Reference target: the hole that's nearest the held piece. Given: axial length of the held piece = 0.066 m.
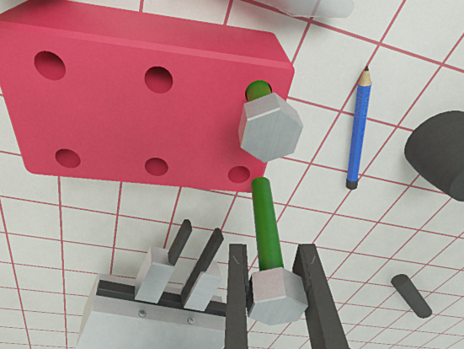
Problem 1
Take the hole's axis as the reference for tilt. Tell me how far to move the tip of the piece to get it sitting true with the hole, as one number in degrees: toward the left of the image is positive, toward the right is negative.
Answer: 3°
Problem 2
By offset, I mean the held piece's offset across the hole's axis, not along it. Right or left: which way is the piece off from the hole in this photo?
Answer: It's off to the right.
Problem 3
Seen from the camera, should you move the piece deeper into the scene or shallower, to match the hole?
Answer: Shallower
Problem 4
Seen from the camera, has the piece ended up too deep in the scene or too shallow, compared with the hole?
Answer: Too deep
